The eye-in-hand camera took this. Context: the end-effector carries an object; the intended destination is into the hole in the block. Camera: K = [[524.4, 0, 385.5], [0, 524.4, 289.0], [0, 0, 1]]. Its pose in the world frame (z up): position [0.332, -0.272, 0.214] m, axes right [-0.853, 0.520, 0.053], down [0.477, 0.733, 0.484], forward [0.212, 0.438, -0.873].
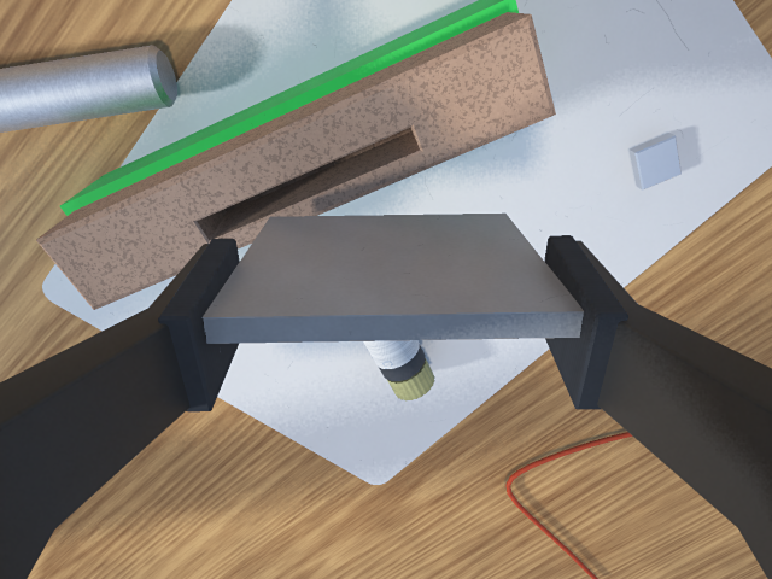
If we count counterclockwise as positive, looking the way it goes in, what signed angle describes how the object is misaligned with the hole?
-22°
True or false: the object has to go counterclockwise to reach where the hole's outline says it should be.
True.
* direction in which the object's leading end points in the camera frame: [-0.01, -0.41, 0.91]
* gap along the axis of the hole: 7.9 mm
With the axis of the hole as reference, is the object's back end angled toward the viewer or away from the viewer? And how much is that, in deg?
5° toward
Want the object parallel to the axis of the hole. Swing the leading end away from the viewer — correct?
no
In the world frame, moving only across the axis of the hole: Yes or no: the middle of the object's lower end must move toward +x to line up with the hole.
yes
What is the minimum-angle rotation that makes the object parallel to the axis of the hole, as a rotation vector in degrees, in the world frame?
[-5, 1, 0]
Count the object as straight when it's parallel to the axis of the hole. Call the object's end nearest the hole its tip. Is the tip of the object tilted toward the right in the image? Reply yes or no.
yes
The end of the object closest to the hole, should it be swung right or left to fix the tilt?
It should be swung left.
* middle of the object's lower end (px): (388, 223)
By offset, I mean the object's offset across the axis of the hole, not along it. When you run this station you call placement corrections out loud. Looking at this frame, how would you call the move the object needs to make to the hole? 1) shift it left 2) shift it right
1
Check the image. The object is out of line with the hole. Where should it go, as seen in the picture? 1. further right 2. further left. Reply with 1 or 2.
2
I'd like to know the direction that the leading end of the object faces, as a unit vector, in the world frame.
[0.01, 0.09, -1.00]
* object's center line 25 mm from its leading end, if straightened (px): (393, 261)
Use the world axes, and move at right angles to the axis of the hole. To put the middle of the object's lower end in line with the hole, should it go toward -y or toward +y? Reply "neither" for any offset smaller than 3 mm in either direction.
-y
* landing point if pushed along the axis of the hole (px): (386, 214)
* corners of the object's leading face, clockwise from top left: (270, 216), (505, 212), (504, 230), (272, 234)
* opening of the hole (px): (305, 186)
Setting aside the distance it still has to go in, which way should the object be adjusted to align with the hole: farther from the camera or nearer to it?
Nearer
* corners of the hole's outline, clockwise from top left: (196, 221), (411, 127), (420, 150), (208, 241)
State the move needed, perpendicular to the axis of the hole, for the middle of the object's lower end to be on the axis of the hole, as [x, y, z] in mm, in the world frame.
[15.8, -20.1, 0.0]
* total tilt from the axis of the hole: 5°
